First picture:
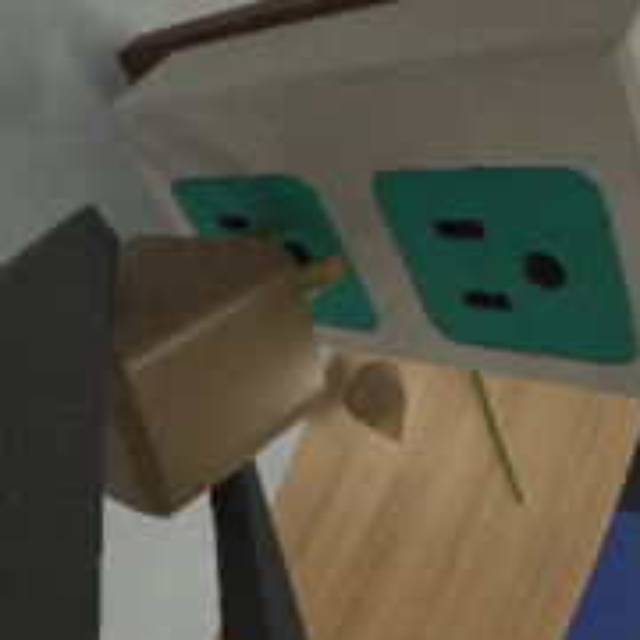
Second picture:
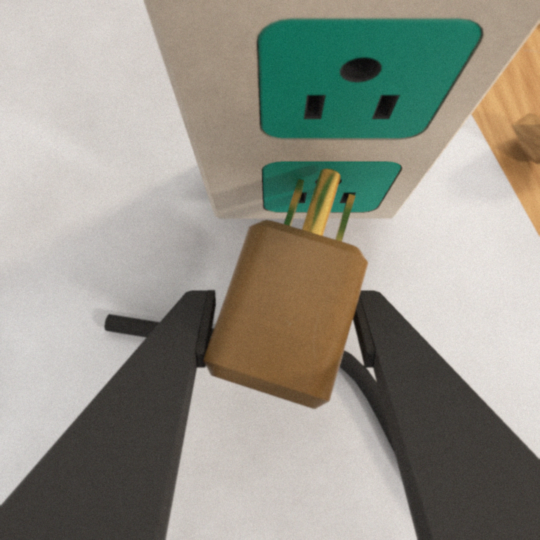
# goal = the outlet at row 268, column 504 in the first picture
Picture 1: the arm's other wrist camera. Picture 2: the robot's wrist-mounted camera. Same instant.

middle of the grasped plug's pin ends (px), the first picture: [307, 262]
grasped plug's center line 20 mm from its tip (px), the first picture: [219, 316]
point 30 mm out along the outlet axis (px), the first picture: [396, 439]
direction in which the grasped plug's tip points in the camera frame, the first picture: [0.76, -0.40, 0.51]
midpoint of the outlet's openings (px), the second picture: [354, 91]
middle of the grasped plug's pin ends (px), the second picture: [328, 182]
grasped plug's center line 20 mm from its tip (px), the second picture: [303, 261]
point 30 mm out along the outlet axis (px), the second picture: [361, 264]
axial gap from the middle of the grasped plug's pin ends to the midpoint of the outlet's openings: 2 mm
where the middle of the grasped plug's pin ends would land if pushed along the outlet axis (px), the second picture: [327, 174]
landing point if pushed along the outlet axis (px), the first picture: [315, 253]
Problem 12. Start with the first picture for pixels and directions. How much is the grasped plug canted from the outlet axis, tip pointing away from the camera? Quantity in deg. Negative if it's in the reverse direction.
12
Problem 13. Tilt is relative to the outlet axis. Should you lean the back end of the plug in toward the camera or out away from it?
away
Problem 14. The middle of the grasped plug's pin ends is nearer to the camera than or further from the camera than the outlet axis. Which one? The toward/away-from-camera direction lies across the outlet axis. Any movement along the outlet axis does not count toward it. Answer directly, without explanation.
further
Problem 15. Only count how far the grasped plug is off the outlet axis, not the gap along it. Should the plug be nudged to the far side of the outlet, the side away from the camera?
No
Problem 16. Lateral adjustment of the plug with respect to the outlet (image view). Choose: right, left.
Right
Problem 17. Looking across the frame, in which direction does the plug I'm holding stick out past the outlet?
To the left.
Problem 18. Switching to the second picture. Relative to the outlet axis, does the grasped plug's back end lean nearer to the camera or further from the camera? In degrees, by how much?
3° nearer
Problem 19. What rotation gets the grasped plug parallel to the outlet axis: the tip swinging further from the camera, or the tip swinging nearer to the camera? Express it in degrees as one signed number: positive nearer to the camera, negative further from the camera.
3
